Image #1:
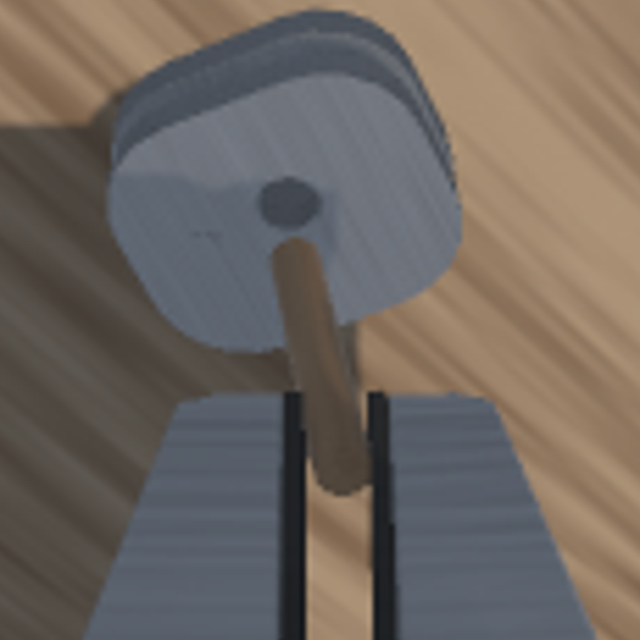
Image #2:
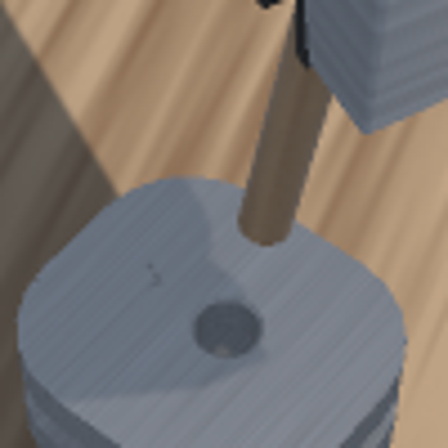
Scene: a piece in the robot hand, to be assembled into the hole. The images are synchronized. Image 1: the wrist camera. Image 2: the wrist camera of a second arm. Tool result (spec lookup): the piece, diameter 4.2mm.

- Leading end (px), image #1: (295, 260)
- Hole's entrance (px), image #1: (288, 206)
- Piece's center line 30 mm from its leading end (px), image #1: (340, 453)
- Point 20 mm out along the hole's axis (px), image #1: (293, 338)
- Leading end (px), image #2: (264, 222)
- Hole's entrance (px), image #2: (227, 326)
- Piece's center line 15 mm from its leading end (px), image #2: (299, 102)
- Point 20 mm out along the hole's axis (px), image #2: (230, 176)
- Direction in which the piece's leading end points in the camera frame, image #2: [-0.13, 0.51, 0.85]
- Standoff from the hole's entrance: 12.9 mm
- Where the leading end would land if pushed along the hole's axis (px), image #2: (260, 316)
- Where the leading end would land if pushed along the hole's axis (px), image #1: (292, 179)
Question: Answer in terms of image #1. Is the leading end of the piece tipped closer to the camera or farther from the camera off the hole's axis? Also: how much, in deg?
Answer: Farther, 6°
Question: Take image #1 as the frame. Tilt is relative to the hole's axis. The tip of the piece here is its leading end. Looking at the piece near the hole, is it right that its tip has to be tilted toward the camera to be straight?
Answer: Yes
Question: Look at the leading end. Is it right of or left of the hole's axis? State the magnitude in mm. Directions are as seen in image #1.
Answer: Right, 0.4 mm
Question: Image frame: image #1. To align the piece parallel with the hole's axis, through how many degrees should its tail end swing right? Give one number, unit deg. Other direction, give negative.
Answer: -5
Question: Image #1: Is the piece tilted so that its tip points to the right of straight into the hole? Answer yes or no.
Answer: no
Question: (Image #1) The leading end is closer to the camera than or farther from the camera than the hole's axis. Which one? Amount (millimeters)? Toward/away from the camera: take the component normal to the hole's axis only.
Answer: Closer, 2.9 mm
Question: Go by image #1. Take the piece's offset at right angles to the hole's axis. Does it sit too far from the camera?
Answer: No.
